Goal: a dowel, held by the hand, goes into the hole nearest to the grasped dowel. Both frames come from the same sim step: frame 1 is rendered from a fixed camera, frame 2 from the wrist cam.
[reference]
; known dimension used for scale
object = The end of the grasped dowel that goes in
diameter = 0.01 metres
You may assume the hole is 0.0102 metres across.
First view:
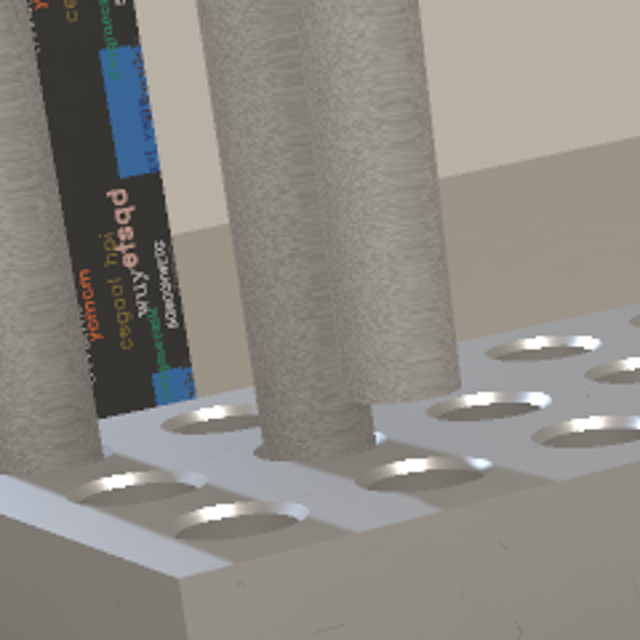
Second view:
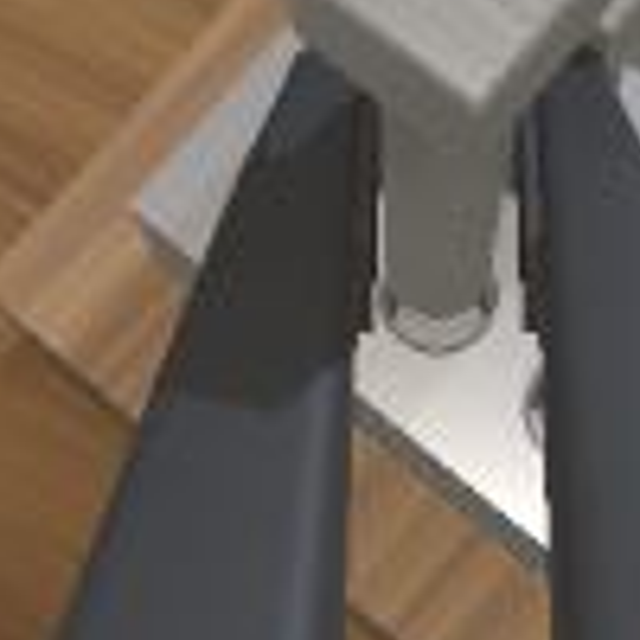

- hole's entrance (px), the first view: x=424, y=474
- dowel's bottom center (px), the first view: x=402, y=391
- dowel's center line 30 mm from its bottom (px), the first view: x=360, y=33
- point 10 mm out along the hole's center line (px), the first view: x=409, y=360
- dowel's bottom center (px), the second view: x=437, y=266
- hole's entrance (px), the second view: x=438, y=293
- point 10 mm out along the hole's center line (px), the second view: x=437, y=270
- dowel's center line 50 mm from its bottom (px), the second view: x=447, y=113
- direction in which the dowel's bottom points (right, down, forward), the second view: [-0.02, 0.34, 0.94]
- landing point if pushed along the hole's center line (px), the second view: x=438, y=284
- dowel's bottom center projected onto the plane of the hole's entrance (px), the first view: x=413, y=474

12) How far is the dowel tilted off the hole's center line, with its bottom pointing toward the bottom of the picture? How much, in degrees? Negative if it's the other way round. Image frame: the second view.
-1

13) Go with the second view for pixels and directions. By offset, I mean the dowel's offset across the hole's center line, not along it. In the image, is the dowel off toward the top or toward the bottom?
Top

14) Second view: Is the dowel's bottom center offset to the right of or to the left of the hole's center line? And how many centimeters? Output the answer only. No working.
0.0 cm

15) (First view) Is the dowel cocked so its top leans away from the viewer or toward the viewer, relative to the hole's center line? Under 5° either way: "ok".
ok
